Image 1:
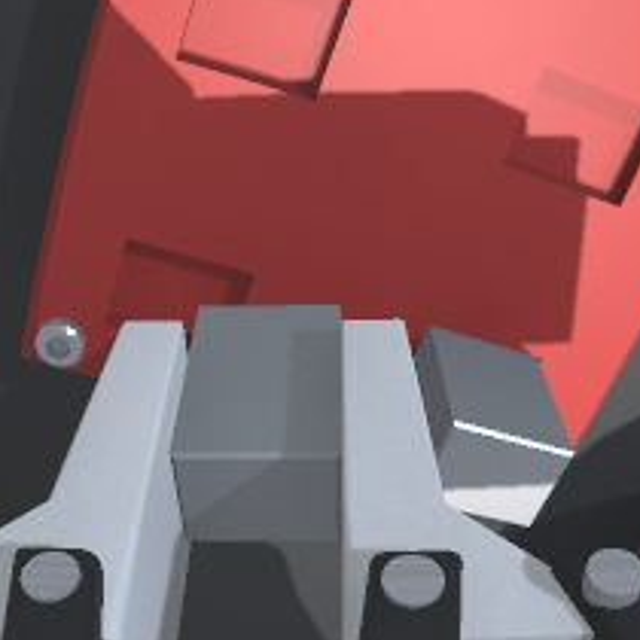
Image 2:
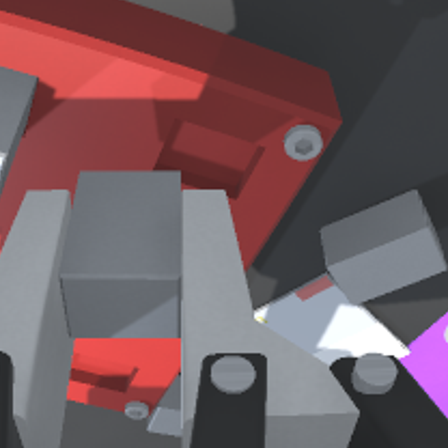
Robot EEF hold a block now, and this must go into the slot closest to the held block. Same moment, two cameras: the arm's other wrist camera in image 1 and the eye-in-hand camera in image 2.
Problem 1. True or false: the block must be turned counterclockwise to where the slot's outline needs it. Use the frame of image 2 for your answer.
False
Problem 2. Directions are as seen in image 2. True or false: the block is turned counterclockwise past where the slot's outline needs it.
True
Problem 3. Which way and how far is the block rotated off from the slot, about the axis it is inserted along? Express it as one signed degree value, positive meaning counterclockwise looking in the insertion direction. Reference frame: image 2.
+20°
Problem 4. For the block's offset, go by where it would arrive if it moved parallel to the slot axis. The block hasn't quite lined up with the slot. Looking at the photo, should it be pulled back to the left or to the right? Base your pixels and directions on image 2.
It should be pulled back to the right.
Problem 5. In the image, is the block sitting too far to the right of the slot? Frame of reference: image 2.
No
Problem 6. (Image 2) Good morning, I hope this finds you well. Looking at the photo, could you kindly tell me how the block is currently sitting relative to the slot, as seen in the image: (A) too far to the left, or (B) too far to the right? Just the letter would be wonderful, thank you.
A
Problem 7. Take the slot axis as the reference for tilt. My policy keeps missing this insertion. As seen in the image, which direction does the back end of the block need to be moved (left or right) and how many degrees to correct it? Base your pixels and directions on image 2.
Left, 2 degrees
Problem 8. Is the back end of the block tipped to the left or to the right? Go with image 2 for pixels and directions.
right
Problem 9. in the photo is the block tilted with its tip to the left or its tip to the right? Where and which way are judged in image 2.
left
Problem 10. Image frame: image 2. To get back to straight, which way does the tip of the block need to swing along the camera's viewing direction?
Toward the camera
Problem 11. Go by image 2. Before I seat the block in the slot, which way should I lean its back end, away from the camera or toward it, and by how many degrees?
Away from the camera, by 6 degrees.
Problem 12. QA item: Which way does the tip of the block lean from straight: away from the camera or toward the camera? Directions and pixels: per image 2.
The tip leans 6° away from the camera.
